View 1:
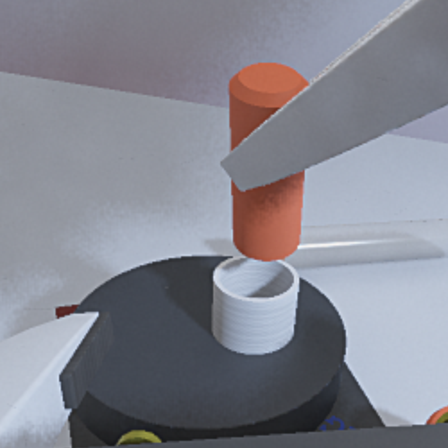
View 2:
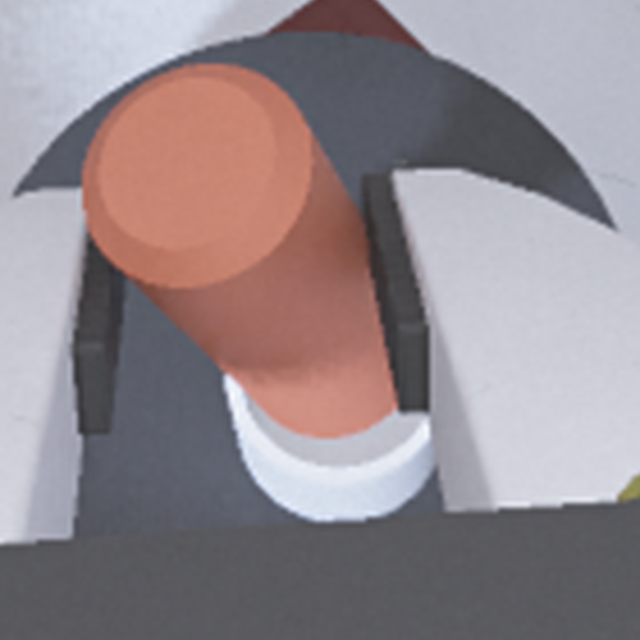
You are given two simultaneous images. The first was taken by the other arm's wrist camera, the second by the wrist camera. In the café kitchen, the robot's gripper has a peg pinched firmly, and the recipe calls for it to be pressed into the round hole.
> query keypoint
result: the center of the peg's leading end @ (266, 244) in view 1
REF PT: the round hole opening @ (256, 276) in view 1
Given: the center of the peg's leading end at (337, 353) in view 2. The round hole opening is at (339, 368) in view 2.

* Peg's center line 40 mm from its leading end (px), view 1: (269, 100)
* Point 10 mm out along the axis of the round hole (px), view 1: (259, 243)
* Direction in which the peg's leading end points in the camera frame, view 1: [-0.09, 0.73, 0.68]
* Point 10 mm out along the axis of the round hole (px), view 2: (337, 334)
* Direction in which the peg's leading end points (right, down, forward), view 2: [0.21, 0.44, 0.87]
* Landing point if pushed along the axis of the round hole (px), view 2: (339, 388)
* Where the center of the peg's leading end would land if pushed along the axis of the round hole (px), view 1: (263, 278)

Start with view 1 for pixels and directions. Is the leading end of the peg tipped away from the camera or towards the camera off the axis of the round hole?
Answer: Away

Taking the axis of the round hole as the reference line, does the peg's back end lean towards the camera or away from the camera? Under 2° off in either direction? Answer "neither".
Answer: Towards

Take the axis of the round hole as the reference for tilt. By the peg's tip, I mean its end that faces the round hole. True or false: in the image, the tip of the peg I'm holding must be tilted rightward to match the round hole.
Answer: False

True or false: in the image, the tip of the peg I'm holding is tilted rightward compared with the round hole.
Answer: True

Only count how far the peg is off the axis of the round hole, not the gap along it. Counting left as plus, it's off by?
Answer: -2 mm

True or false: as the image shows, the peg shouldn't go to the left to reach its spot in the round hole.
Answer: False
